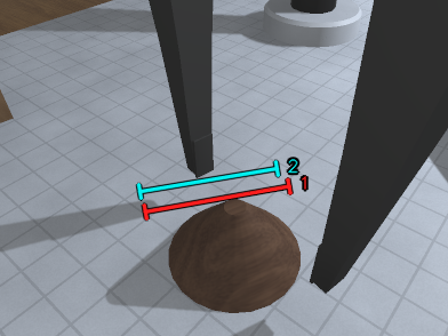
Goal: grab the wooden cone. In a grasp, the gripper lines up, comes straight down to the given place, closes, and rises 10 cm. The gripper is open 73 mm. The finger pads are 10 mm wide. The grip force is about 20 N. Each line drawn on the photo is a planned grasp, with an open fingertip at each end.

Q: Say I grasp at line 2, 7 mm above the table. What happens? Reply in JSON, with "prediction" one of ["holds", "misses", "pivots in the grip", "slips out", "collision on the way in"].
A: {"prediction": "misses"}
